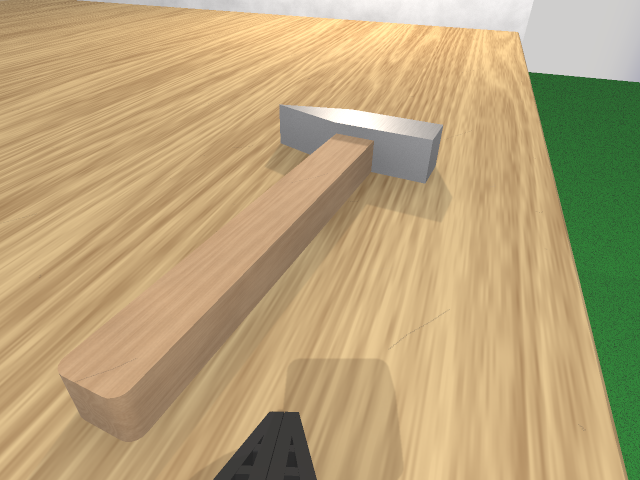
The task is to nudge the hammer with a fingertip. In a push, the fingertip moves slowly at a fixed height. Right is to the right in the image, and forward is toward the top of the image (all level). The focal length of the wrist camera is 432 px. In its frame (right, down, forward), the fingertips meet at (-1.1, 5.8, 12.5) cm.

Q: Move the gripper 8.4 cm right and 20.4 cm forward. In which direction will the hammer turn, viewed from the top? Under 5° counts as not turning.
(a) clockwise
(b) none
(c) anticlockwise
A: c

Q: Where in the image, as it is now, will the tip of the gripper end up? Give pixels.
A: (427, 154)

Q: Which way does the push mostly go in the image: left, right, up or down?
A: up

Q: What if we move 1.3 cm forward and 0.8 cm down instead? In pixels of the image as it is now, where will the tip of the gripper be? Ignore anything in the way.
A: (286, 417)

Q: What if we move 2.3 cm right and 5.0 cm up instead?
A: (381, 316)
